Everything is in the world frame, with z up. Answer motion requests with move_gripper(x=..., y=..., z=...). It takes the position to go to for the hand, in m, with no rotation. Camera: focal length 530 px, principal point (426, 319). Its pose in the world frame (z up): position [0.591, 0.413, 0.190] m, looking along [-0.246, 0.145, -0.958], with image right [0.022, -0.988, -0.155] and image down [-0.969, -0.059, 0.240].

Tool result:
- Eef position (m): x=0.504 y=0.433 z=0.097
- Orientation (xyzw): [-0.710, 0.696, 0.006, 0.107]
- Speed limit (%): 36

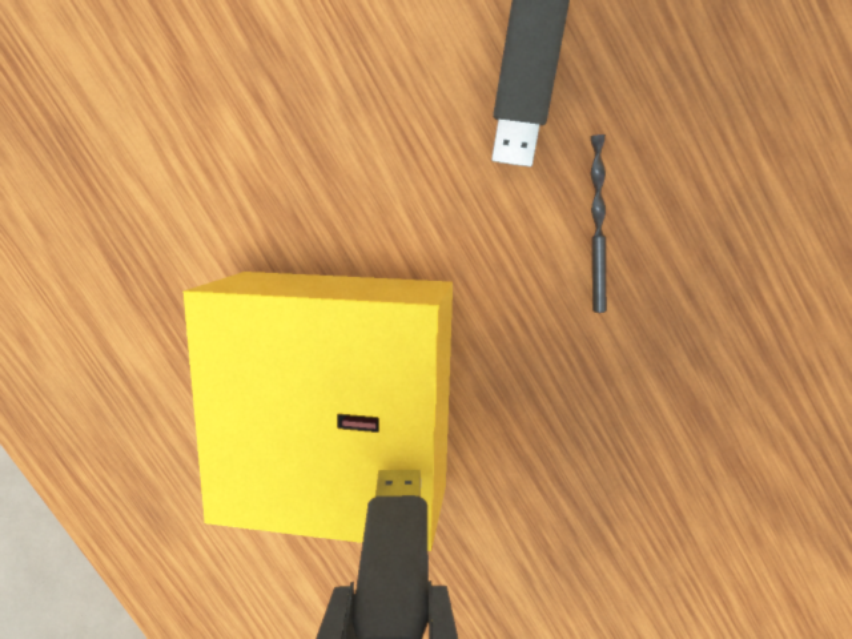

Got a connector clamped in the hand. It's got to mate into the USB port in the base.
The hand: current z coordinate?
0.097
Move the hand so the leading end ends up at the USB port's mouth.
move_gripper(x=0.518, y=0.446, z=0.094)
